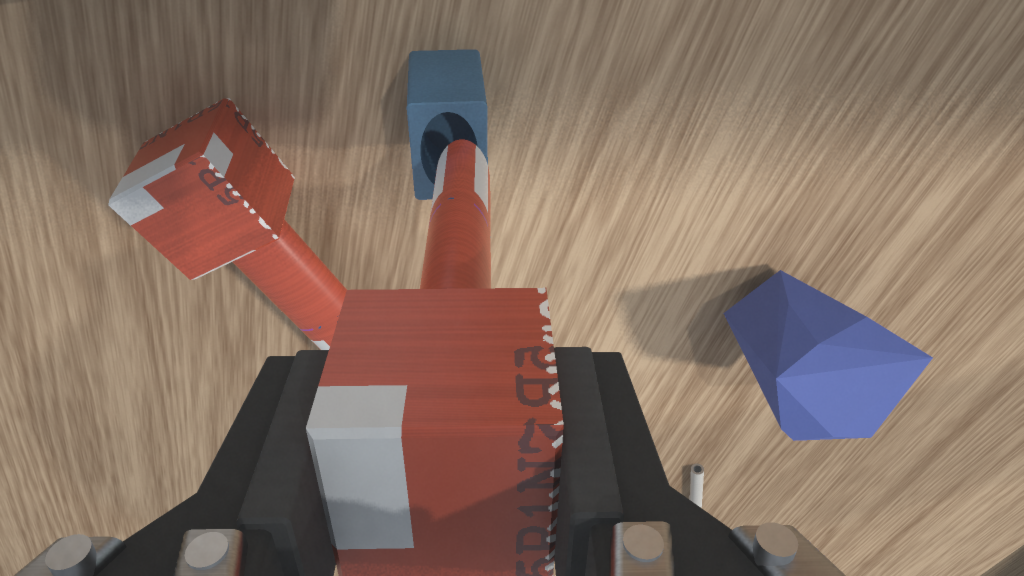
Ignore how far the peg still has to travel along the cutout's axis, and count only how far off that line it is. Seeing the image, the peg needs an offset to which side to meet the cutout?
The left

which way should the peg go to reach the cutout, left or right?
left

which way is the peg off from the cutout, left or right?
right

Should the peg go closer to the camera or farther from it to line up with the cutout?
Closer

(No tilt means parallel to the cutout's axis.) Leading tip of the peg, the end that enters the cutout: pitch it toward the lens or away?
Toward the lens

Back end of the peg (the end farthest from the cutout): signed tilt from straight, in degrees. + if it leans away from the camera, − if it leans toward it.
-7.5°

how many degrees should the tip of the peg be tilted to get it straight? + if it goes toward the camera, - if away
+7.5°

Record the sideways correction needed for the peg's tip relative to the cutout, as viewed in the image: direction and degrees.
Left, 3.6°

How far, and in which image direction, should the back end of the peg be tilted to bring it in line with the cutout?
3.6° to the right
